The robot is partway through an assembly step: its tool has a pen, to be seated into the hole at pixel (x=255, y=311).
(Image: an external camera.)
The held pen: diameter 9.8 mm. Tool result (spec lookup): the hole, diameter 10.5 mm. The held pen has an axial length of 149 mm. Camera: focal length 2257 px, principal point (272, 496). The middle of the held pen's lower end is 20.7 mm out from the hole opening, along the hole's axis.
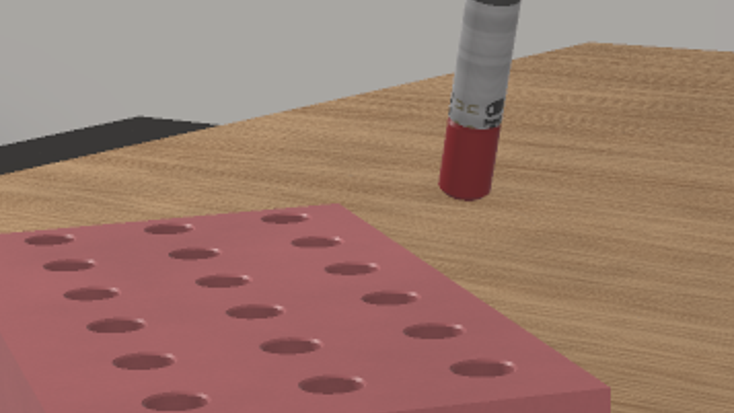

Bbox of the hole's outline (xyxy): [228, 304, 283, 318]
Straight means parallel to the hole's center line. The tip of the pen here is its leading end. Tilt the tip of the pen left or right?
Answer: Right
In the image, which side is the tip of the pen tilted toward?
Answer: Left
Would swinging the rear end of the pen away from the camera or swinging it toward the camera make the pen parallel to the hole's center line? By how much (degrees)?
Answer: Away, 15 degrees
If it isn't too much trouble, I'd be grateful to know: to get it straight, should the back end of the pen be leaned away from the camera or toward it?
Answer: Away
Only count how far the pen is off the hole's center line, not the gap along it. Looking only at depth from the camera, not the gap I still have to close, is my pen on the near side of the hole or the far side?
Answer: It's on the far side.
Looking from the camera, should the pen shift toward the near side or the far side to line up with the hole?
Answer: Near side
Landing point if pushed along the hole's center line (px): (465, 299)
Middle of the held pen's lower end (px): (463, 191)
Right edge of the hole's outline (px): (283, 310)
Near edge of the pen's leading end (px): (464, 200)
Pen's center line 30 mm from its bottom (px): (487, 39)
